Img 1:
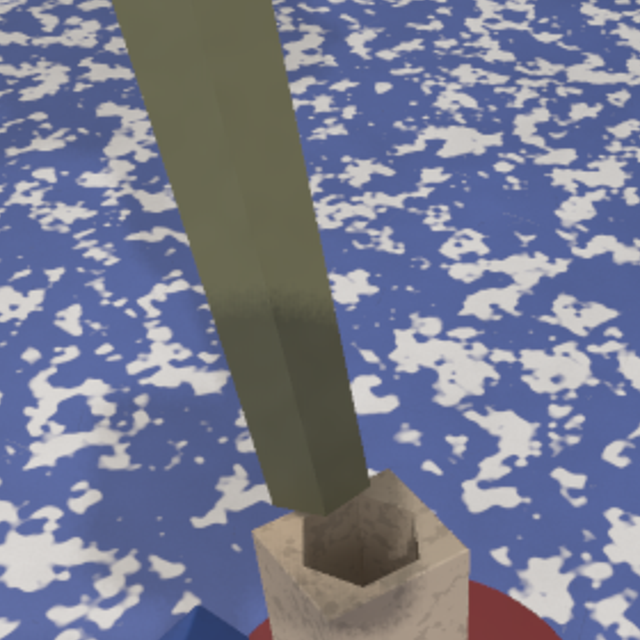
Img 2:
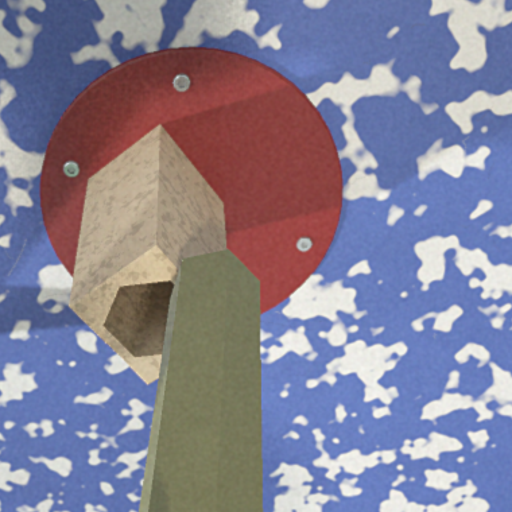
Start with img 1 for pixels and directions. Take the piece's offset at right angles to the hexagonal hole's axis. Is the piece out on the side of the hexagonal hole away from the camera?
Yes

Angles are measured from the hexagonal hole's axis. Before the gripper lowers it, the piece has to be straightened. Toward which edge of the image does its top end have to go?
Right

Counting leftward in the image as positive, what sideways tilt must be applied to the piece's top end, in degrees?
-5.4°

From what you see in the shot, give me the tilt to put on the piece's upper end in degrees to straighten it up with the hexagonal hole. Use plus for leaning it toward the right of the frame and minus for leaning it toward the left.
5.4°

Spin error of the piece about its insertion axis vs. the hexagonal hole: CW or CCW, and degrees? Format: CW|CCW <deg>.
CCW 6.7

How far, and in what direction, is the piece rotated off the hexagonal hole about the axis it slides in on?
6.7 degrees counterclockwise

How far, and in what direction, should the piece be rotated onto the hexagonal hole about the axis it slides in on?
6.7 degrees clockwise

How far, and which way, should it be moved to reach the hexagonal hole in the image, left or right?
5.9 mm right

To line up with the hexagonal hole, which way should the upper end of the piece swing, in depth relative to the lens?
Away from the lens

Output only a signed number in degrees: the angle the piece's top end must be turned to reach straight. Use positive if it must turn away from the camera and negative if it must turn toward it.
2.8
